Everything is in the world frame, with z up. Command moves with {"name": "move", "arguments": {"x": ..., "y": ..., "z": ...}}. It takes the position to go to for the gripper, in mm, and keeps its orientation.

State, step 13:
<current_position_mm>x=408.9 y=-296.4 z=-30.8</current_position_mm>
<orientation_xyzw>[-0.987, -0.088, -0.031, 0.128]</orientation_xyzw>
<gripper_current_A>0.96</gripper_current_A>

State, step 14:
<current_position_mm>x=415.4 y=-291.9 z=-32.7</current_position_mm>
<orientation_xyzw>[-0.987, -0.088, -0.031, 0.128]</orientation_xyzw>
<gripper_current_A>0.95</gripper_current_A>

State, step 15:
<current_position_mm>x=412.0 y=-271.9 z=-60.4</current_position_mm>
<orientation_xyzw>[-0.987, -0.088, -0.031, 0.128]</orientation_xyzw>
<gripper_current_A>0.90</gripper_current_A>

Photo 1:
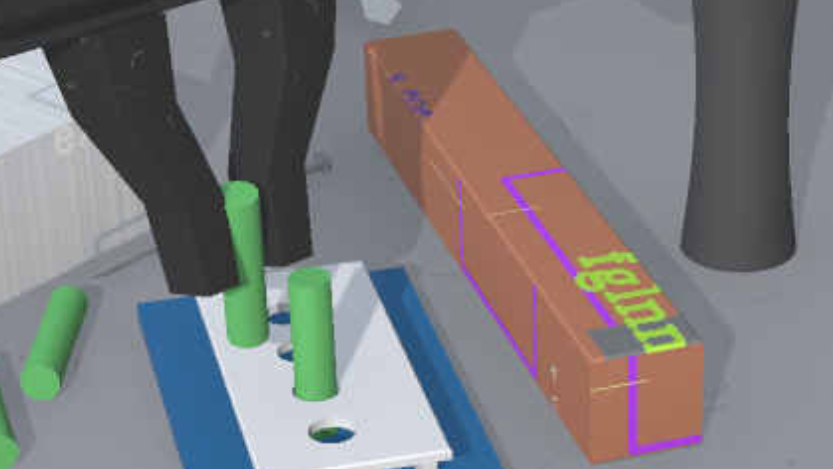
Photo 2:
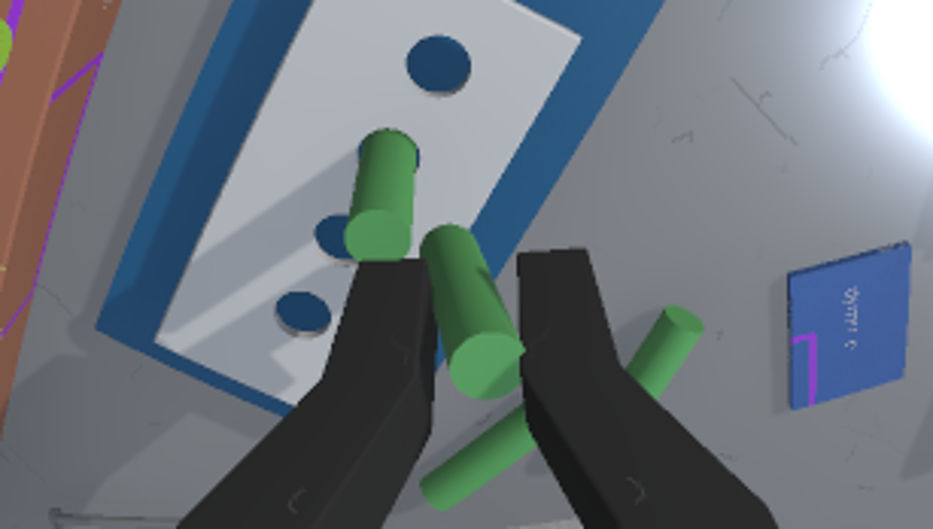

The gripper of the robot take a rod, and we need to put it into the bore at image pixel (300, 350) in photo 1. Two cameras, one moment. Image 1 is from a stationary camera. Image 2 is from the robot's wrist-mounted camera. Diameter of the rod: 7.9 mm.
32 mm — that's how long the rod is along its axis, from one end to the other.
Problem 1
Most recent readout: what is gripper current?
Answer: 0.90 A
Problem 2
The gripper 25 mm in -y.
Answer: {"name": "move", "arguments": {"x": 412.0, "y": -296.9, "z": -60.4}}
